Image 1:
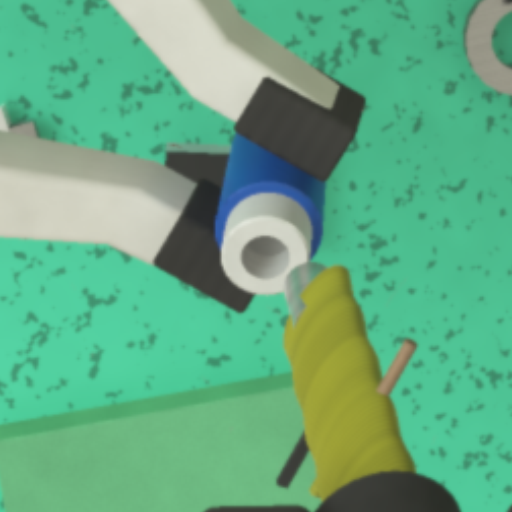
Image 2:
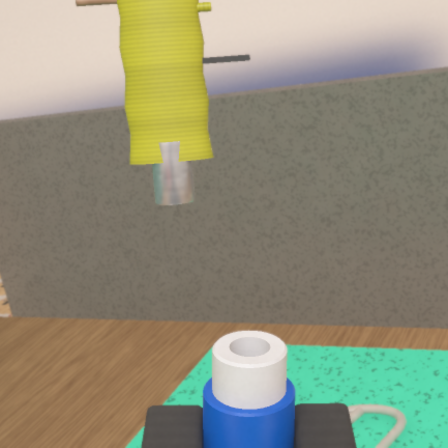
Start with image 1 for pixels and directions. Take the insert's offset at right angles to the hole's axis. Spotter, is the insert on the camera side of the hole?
Yes
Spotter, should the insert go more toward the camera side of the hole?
No
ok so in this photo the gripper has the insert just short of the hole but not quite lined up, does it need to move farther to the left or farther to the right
farther to the left
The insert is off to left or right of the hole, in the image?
Right
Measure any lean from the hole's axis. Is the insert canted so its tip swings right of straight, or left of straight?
Left
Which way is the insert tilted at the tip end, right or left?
Left
